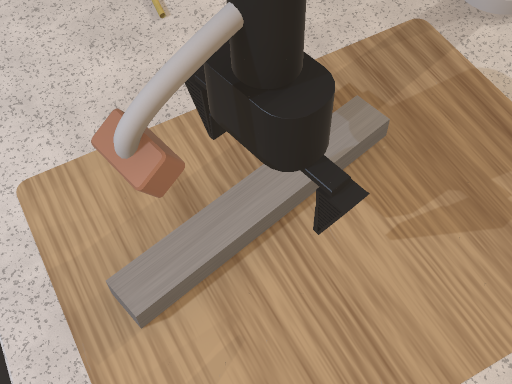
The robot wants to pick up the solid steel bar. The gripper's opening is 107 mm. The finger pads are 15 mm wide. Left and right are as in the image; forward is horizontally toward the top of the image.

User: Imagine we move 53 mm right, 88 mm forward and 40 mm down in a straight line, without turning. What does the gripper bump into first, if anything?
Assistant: Nothing
